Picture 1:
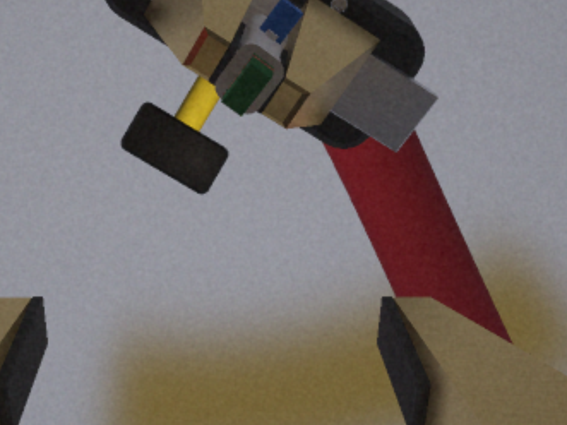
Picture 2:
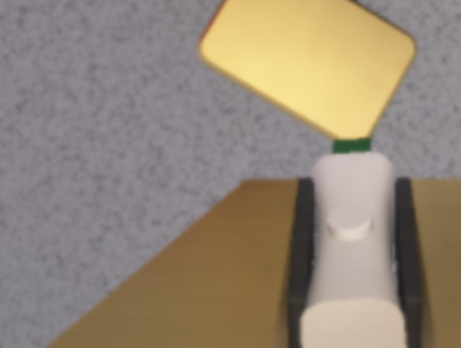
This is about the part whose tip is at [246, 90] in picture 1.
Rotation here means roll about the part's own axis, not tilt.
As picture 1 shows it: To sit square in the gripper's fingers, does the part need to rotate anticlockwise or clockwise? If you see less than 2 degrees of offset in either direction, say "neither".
Anticlockwise
